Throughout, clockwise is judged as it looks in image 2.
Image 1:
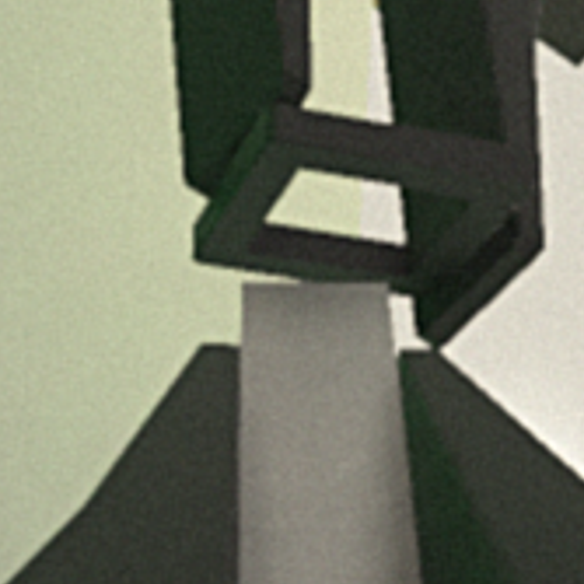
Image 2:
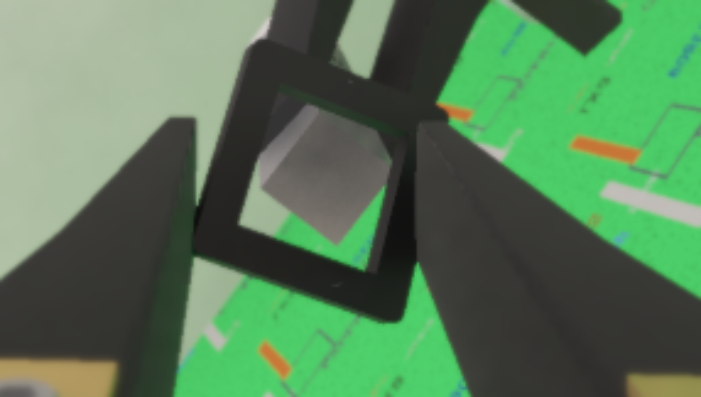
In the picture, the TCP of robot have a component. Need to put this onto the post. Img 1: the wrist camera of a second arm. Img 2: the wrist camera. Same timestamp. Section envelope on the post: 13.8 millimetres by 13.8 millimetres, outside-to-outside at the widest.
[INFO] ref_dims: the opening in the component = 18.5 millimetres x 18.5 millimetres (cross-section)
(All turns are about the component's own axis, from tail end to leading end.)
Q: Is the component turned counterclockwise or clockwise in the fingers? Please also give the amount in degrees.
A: clockwise, 16 deg
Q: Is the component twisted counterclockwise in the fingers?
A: no
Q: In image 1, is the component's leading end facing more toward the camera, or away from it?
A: toward
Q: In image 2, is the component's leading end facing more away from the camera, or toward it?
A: away
